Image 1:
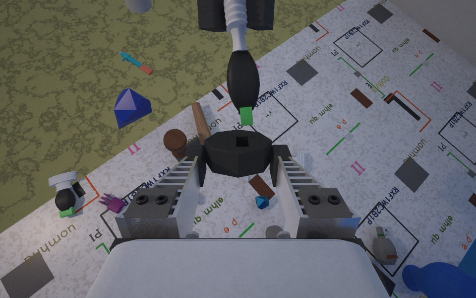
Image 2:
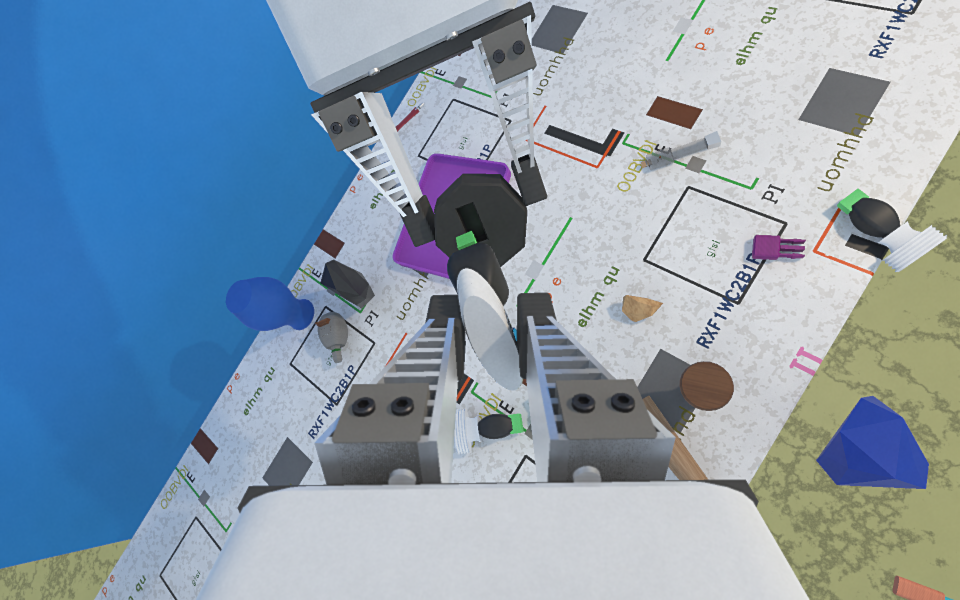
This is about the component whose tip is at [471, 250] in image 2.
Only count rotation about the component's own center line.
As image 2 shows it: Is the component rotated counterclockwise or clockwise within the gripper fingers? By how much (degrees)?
counterclockwise, 20 degrees

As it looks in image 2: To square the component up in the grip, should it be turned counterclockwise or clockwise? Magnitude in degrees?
clockwise, 20 degrees

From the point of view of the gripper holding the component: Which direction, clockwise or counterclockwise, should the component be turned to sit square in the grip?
clockwise

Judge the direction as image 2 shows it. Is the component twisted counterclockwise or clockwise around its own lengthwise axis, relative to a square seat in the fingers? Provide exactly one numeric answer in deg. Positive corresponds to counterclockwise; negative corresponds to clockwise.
+20
